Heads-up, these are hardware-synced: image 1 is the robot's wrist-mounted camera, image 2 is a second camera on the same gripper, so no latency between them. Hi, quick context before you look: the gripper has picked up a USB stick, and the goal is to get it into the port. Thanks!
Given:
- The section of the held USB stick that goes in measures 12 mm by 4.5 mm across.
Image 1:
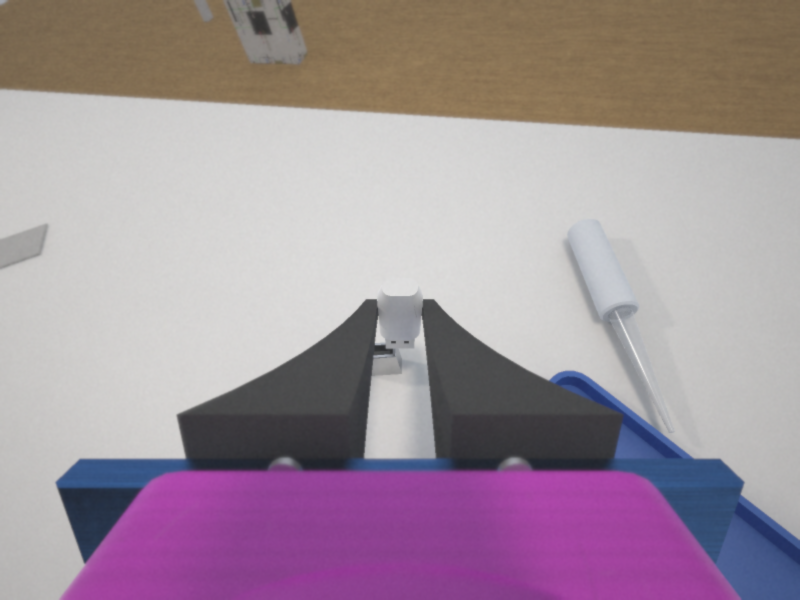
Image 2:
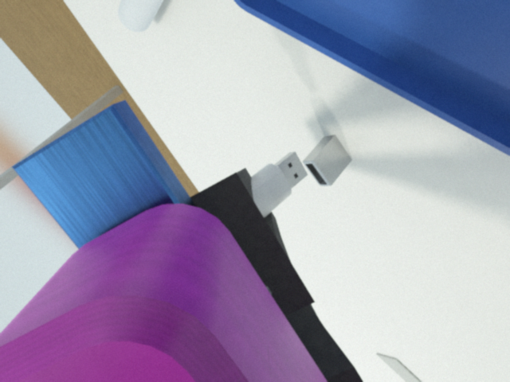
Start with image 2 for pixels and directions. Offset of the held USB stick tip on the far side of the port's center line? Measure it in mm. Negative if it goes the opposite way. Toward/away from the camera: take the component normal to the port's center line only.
-4.4
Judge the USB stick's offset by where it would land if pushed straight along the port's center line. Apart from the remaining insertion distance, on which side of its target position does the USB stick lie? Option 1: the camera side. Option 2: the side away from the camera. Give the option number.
1
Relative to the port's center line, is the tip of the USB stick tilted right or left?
right
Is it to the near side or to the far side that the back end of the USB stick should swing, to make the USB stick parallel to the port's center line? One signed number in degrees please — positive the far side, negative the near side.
3
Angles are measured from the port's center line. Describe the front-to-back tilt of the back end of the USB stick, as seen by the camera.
Leaning toward the camera
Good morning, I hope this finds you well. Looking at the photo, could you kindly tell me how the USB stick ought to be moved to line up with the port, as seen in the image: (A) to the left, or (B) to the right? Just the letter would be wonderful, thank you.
B
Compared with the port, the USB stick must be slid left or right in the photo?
Right
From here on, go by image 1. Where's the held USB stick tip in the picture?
(400, 344)
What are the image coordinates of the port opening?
(378, 350)
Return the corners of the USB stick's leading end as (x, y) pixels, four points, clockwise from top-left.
(385, 339), (414, 339), (414, 348), (385, 348)
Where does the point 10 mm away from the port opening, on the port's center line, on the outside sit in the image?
(374, 338)
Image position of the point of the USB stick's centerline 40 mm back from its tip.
(400, 286)
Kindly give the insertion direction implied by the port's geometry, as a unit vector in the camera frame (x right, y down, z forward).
[0.15, 0.56, 0.81]
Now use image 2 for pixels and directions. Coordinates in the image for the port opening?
(316, 174)
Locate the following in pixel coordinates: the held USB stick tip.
(298, 163)
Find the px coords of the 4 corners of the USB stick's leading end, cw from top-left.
(289, 151), (295, 151), (308, 174), (302, 175)
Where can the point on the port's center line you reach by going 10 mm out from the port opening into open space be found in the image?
(303, 189)
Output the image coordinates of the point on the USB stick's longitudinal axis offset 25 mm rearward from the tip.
(257, 197)
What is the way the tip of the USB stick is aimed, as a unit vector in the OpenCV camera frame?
[0.71, -0.57, 0.40]
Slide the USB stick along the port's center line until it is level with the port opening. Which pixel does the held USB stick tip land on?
(304, 157)
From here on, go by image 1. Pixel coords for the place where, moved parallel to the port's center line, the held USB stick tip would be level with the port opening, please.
(401, 348)
